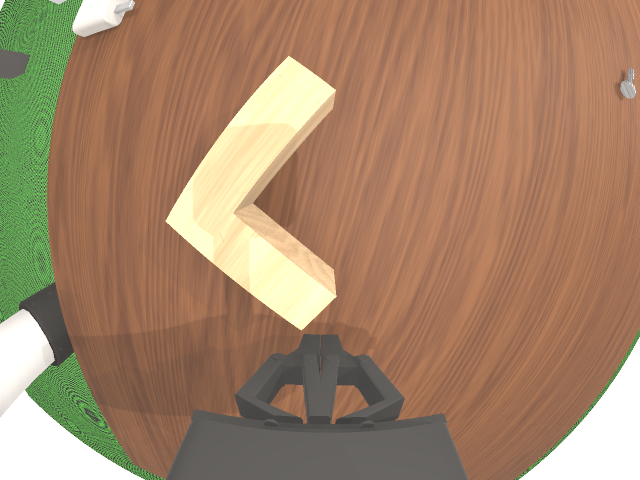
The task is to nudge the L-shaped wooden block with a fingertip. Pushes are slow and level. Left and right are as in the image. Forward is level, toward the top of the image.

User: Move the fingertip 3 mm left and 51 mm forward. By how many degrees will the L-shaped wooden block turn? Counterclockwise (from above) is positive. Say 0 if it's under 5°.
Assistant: 9

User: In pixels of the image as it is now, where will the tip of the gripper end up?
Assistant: (315, 259)

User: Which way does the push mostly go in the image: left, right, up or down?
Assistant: up

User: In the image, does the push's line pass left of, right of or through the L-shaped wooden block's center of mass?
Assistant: Right of it

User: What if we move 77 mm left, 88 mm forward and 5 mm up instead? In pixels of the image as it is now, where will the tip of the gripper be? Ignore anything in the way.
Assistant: (164, 188)

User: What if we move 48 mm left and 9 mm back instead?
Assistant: (240, 351)

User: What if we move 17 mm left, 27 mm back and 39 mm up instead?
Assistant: (286, 426)

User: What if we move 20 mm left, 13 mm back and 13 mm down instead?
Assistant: (289, 345)
